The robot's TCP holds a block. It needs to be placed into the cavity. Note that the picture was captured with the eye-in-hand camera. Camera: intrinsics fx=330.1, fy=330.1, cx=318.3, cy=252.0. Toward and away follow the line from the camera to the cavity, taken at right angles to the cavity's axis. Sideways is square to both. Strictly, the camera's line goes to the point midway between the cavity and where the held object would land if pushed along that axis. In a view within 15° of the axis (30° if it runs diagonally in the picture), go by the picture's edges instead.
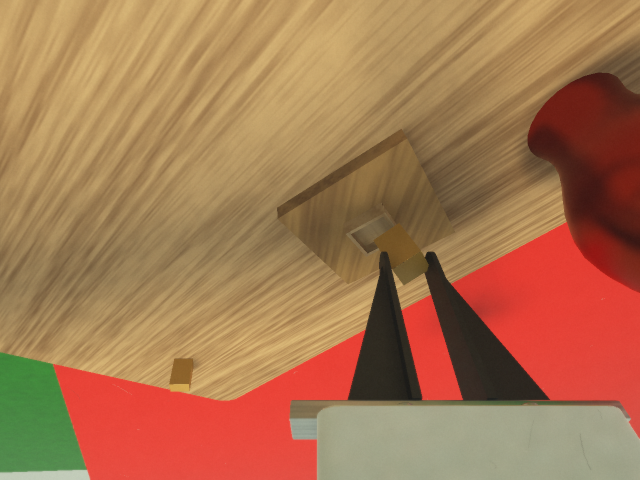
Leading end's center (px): (391, 240)
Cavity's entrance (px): (375, 236)
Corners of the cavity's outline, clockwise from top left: (350, 234), (383, 216), (398, 237), (367, 253)
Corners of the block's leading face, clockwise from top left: (373, 240), (399, 222), (409, 240), (384, 256)
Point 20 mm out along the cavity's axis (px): (384, 264)
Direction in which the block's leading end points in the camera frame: [-0.26, -0.63, 0.73]
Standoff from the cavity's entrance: 7.7 mm
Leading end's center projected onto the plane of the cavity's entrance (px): (387, 229)
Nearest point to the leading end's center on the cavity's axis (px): (378, 246)

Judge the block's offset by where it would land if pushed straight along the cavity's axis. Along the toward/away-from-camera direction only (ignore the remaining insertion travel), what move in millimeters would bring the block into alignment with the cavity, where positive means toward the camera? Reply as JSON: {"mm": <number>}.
{"mm": -1.3}

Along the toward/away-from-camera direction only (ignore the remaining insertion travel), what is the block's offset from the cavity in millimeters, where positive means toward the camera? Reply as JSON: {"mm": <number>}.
{"mm": 1.3}

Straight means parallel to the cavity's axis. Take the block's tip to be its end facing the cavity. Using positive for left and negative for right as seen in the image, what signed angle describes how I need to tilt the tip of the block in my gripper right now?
-11°

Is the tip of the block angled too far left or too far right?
Too far left

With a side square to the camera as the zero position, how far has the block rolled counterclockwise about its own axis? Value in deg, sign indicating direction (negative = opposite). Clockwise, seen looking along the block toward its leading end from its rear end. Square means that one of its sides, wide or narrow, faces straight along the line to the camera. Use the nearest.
-2

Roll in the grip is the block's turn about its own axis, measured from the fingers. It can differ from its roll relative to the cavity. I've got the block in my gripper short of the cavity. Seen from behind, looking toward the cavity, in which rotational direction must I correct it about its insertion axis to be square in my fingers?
Clockwise

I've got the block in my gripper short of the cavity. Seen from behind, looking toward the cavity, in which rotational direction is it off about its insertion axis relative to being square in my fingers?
Counter-clockwise
